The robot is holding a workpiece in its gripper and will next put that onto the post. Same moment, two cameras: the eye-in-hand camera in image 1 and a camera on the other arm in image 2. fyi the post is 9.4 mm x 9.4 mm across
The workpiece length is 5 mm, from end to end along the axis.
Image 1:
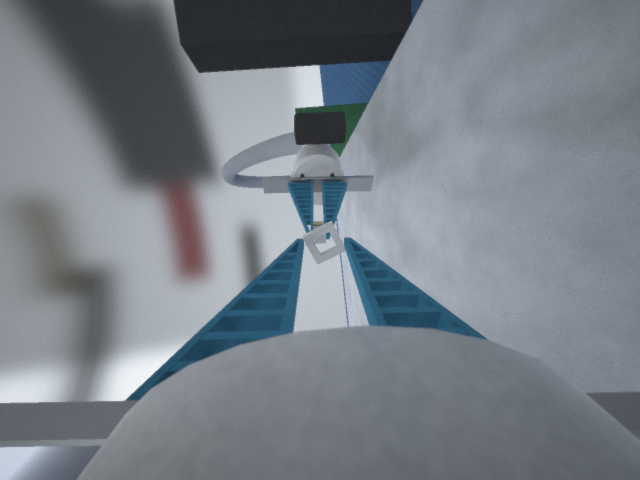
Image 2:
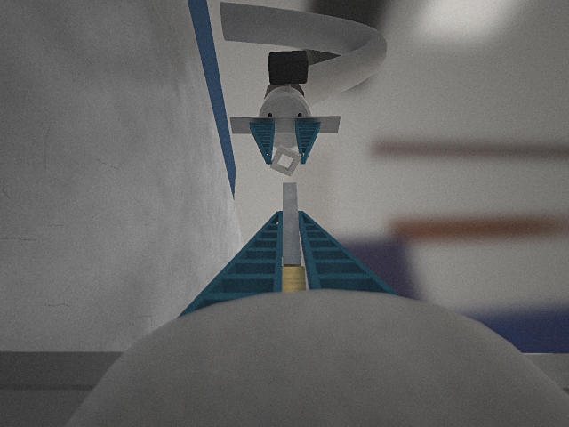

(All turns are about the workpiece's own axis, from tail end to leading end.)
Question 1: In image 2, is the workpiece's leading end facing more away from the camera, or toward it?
toward
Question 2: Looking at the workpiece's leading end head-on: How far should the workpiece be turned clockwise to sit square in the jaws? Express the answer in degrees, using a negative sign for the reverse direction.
-26
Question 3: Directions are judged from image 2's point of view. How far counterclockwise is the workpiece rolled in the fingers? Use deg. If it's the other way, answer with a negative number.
-26
